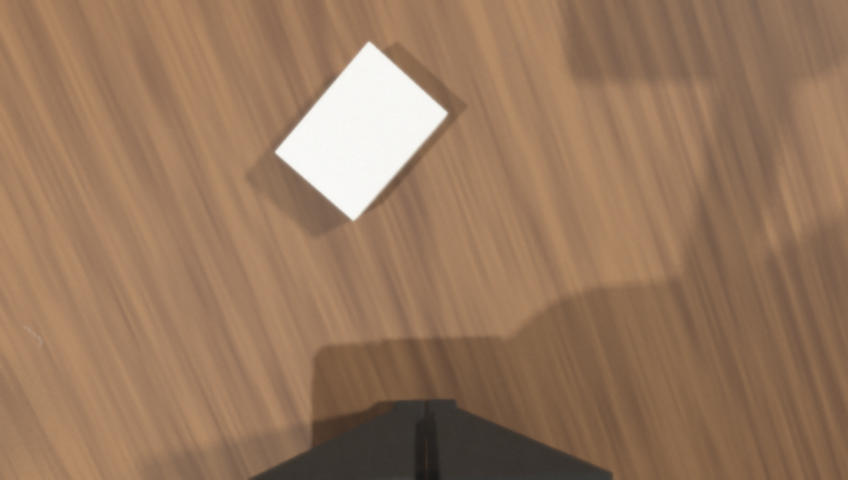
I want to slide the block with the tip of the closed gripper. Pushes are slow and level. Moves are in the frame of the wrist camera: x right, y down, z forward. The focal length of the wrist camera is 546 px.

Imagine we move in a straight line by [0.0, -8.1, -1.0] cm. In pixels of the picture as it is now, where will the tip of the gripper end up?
[426, 92]

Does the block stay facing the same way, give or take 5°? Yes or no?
No
